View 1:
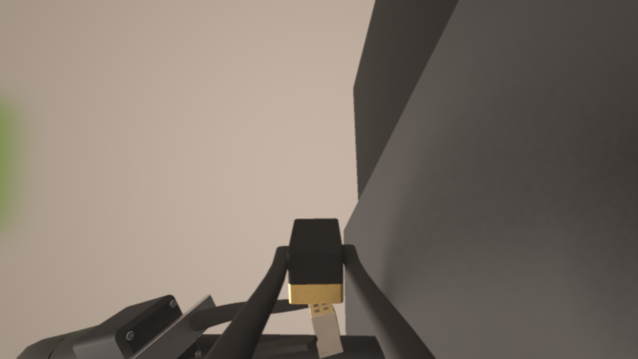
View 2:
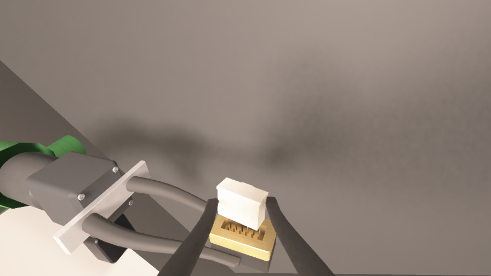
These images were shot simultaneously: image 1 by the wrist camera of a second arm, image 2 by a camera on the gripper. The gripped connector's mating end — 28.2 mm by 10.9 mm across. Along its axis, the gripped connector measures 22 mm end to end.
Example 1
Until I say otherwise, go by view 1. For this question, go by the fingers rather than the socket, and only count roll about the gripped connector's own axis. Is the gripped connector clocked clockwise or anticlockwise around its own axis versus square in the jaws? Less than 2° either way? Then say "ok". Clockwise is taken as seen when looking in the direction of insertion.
clockwise

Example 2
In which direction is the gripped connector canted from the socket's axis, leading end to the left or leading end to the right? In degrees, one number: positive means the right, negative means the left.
-10

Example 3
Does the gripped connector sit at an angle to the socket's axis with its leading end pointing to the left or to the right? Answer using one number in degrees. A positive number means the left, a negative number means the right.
+10

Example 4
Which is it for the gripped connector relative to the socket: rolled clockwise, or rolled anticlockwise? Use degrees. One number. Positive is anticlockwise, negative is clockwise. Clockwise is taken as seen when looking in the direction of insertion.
-9

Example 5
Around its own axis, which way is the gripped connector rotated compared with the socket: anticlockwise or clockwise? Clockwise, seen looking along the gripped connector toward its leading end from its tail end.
clockwise

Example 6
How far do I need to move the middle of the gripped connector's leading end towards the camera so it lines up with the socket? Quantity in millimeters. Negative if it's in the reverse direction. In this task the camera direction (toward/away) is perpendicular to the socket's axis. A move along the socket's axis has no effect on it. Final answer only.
-2.1
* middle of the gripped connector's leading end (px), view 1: (318, 296)
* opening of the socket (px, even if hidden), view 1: (316, 278)
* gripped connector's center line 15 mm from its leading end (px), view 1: (323, 322)
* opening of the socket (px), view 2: (243, 227)
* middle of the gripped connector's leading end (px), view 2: (240, 216)
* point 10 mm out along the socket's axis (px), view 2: (243, 217)
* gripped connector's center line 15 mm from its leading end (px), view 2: (241, 198)
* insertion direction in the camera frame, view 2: [0.01, 0.84, 0.55]
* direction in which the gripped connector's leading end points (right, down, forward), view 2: [-0.04, 0.91, 0.41]
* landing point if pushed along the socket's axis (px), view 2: (241, 225)
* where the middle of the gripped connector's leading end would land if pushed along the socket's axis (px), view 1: (317, 280)
